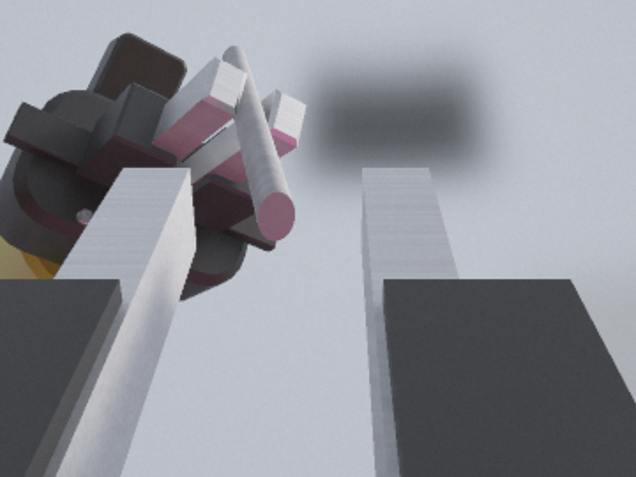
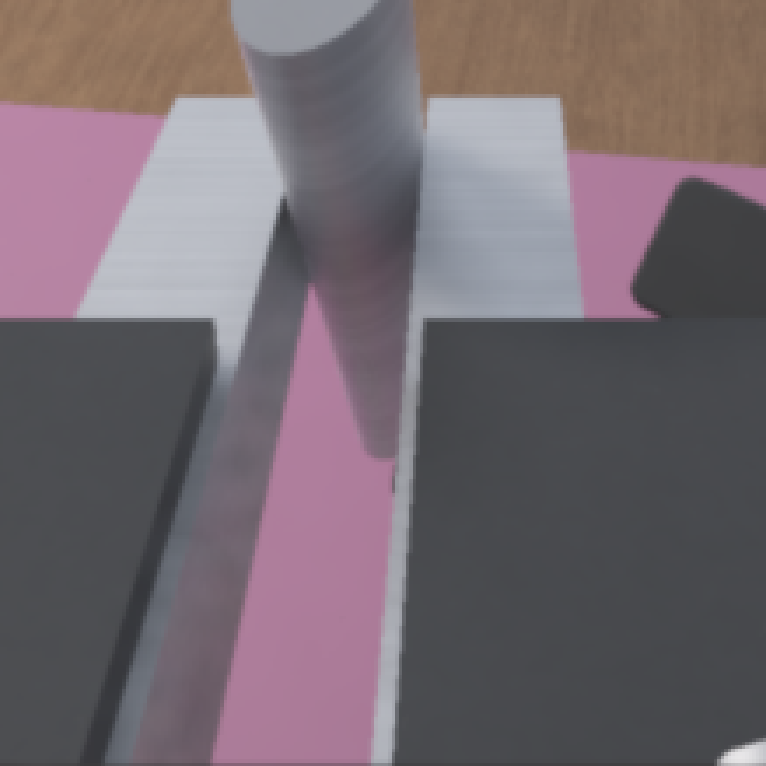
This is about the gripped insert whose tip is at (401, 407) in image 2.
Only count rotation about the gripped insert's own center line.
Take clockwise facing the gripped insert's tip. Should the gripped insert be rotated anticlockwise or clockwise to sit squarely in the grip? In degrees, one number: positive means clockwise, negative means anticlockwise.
31

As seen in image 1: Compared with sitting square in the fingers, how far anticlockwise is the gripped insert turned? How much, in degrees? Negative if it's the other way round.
31

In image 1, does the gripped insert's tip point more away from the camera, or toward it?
Toward

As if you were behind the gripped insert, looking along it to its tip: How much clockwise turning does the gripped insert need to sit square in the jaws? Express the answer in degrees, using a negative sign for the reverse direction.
-31
